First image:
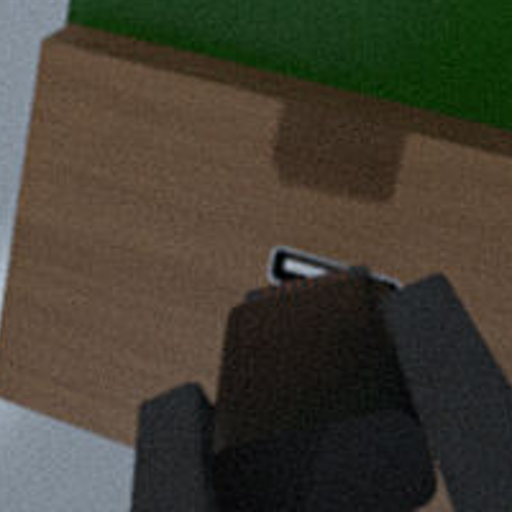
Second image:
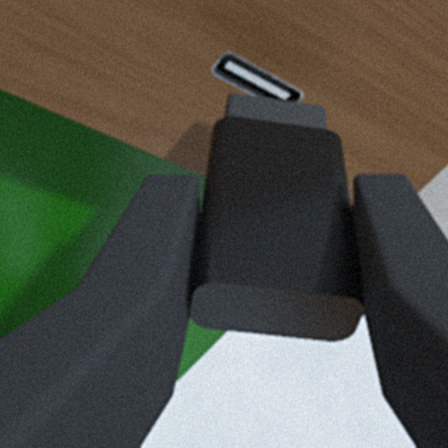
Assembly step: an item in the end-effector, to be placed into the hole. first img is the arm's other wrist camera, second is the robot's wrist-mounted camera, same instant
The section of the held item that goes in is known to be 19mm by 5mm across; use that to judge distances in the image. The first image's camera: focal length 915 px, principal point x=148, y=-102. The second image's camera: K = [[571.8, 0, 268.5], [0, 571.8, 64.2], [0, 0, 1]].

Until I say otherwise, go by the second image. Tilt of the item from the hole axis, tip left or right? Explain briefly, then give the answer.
Tip at x=275, y=109
30 mm back along its center line: x=276, y=231
If it were straight, that would be at x=309, y=227
The difference has a component of 33.5 px left
At about 6.71 px/mm, that's 33.5 / 6.71 = 5.0 mm
Its tail end leans asin(5.0 / 30) = 10° that way, so its tip points right
Answer: Right
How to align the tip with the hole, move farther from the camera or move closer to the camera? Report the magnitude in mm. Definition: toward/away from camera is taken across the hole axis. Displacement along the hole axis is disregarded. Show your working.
The second image: tip at x=275, y=109, hole at x=258, y=83
The first image: tip at x=309, y=293, hole at x=333, y=281
Let g be the gap along the axis, d the offset away from the second image's camera, and s the offset to the right in the second image
s ≈ 1.8 mm
In the second image it looks 5.6 mm out along the axis: 0.57 g + 0.82 d - 0.01 s = 5.6
In the first image it looks 2.6 mm out along the axis: 0.46 g - 0.58 d + 0.67 s = 2.6
Solving: g = 6.2 mm, d = 2.5 mm
Answer: Closer, 2.5 mm
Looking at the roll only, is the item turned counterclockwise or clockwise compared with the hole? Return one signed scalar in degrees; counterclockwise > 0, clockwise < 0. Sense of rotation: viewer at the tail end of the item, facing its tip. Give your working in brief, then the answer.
Across its tip, its midline runs from x=226, y=102 to x=323, y=115
Matched to the hole, that would run from x=235, y=84 to x=313, y=132
So it's rolled about 27° counterclockwise
Answer: 27
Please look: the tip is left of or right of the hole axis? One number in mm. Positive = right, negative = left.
1.8
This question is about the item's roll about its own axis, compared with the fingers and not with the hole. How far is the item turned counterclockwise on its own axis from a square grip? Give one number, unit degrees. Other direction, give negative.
-11
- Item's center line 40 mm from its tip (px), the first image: x=320, y=456
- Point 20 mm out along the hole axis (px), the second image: x=276, y=148
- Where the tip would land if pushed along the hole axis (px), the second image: x=270, y=90
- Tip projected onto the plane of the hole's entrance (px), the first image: x=314, y=273
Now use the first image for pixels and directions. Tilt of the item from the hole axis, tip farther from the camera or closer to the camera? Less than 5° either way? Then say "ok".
Farther
